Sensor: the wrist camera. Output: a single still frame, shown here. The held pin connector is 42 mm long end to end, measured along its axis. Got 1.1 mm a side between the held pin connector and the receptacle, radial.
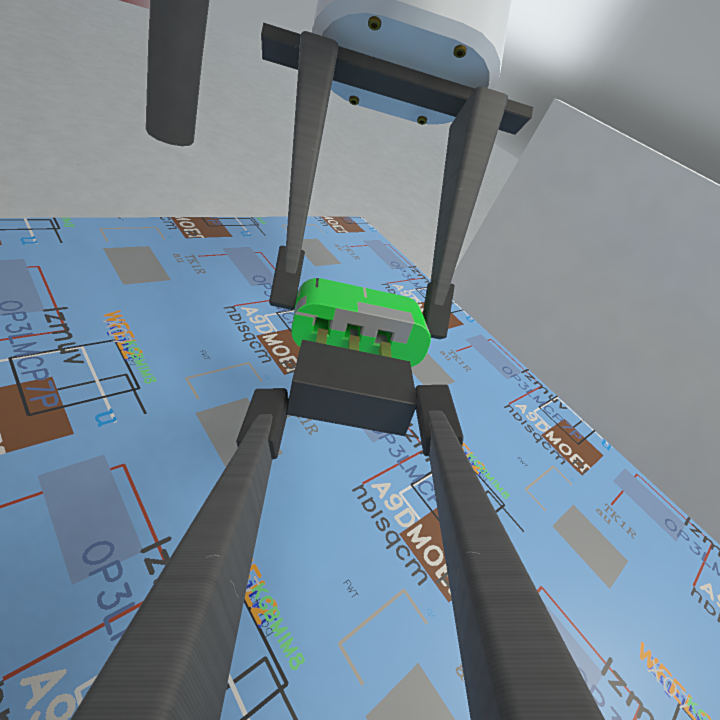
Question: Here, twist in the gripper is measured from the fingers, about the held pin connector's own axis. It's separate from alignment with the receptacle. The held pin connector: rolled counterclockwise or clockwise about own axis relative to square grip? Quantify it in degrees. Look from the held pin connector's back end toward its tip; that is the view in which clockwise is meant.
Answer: 15° clockwise
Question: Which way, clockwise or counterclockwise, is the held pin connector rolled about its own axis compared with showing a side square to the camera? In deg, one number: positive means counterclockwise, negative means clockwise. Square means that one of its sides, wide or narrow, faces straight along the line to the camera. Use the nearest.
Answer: -11
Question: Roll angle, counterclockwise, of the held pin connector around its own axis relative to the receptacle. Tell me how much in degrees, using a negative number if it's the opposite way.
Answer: 1
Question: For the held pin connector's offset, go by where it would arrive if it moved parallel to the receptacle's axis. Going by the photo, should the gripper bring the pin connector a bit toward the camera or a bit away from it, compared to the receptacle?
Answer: A bit toward the camera, 2.6 mm.
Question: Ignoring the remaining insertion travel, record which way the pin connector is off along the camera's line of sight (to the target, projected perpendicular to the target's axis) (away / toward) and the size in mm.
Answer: Away, 2.6 mm
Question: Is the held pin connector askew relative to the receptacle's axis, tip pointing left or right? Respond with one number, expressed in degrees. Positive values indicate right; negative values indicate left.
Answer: 3
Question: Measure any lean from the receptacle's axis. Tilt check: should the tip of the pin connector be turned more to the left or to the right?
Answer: left
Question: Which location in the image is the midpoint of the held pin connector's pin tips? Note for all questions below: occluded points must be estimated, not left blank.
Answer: (353, 339)
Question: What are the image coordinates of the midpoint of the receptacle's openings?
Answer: (353, 332)
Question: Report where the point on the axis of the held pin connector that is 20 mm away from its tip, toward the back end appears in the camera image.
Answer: (352, 368)
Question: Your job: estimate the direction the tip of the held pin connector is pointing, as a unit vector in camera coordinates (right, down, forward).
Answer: [0.01, -0.53, 0.85]
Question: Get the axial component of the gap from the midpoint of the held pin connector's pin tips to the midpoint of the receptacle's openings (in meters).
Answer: 0.0010
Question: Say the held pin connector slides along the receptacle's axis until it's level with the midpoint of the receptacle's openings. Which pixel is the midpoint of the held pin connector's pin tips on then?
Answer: (353, 338)
